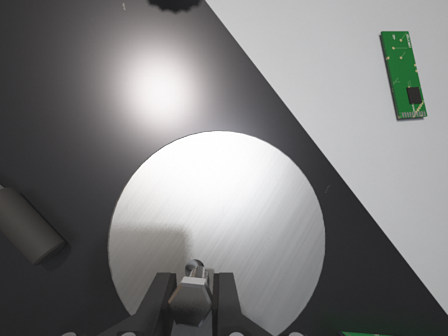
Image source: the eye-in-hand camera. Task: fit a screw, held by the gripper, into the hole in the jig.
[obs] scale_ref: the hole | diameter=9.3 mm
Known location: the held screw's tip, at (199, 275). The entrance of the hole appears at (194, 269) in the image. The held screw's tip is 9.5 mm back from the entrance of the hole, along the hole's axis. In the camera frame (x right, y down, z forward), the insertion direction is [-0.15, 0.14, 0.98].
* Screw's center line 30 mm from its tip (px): (190, 305)
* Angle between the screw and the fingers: 25°
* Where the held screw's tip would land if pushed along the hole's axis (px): (198, 269)
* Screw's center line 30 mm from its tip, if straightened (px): (204, 303)
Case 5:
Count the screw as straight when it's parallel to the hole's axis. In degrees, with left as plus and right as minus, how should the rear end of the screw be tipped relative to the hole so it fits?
-9°
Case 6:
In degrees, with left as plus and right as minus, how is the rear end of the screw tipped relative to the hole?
+9°
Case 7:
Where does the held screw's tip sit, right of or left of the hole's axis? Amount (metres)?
Right, 0.0018 m
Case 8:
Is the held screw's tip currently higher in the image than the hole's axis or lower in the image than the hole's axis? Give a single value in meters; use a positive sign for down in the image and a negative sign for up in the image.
-0.0001
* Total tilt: 9°
